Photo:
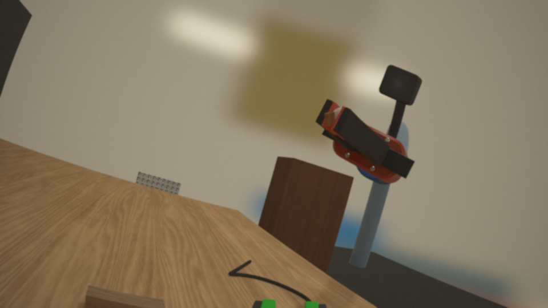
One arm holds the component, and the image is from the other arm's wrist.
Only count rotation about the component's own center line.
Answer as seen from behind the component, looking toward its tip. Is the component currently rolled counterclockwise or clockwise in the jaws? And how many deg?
18 degrees clockwise

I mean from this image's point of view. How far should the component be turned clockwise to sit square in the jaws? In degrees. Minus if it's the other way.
18

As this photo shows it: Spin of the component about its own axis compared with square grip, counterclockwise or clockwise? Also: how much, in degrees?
18 degrees counterclockwise
